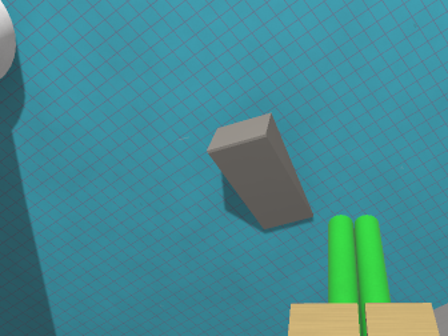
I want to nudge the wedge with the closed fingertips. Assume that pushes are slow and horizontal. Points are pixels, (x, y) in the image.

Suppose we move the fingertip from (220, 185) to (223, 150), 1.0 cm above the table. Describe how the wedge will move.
It slides, and turns clockwise by about 15° (seen from above).
